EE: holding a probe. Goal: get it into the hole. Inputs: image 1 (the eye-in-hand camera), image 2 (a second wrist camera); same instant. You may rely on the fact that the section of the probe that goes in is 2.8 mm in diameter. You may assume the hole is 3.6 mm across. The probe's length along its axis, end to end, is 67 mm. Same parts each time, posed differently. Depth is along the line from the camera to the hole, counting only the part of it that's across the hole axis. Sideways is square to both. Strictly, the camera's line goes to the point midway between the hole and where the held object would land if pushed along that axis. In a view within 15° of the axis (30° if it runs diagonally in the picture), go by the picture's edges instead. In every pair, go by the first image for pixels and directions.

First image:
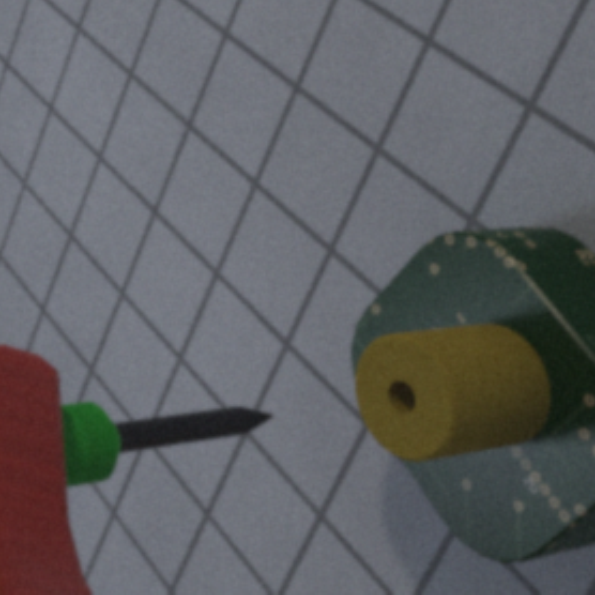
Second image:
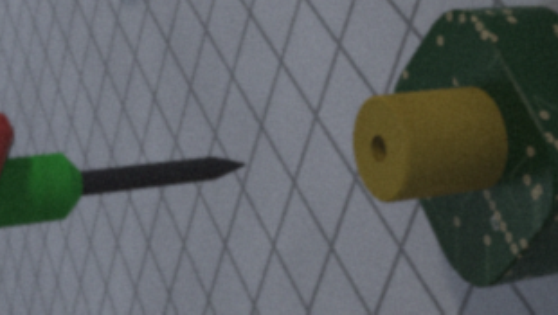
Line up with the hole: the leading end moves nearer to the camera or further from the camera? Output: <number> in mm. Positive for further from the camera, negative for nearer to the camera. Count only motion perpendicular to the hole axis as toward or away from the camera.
0.0
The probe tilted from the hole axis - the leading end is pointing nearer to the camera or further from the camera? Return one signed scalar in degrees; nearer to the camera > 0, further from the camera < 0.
0
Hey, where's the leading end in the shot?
(271, 416)

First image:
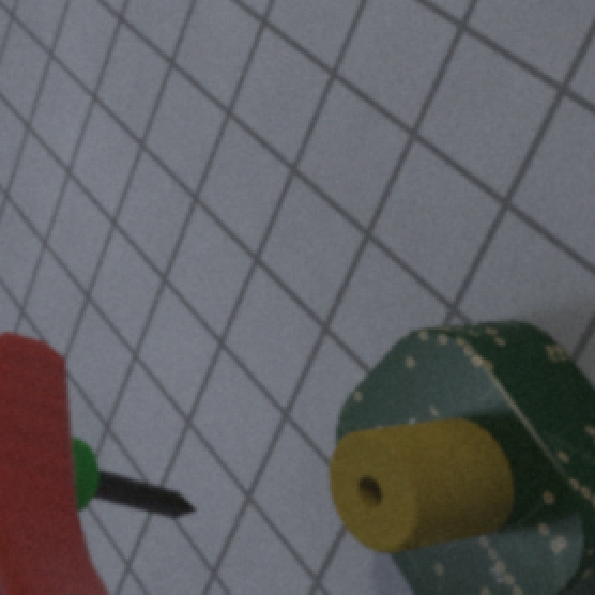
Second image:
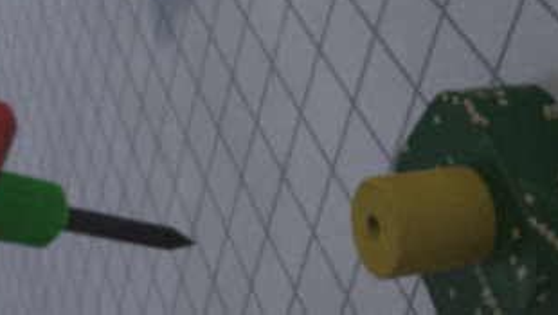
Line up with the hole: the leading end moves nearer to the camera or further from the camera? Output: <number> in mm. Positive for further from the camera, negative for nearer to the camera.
2.4
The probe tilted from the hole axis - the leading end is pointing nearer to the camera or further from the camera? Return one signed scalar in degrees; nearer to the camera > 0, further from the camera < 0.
-23
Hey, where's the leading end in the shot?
(194, 510)
